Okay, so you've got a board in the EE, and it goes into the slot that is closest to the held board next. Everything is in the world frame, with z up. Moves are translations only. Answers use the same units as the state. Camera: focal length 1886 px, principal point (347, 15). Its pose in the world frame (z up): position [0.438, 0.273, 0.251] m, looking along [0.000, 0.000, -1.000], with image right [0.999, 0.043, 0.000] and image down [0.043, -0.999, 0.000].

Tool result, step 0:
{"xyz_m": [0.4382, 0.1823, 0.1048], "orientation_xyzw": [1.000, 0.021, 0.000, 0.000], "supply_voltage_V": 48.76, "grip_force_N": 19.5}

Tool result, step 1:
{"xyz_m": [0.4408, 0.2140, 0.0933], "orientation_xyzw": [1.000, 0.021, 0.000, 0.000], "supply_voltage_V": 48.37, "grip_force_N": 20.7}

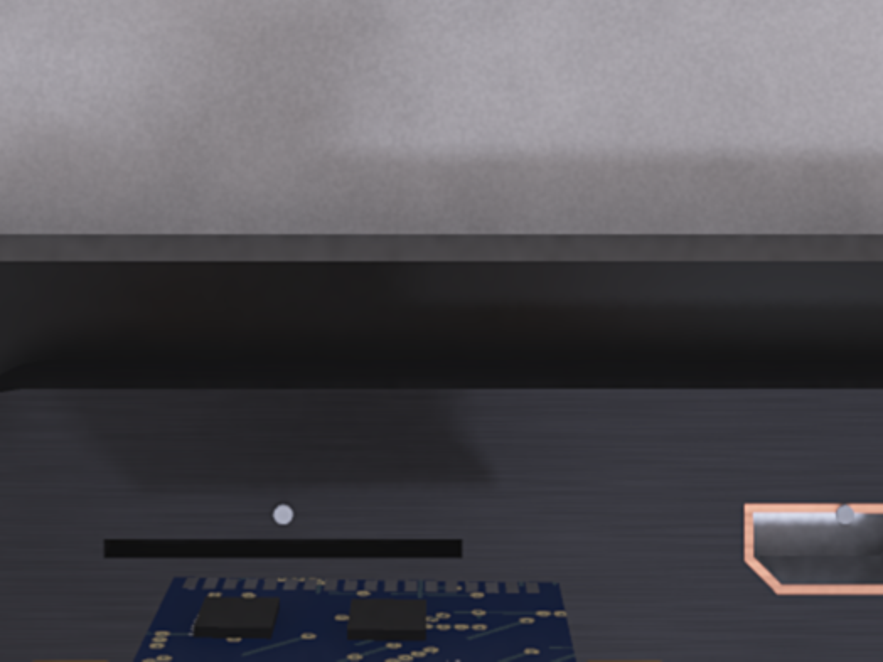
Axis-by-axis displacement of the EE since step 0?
[0.0026, 0.0317, -0.0115]
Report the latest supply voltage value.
48.37 V
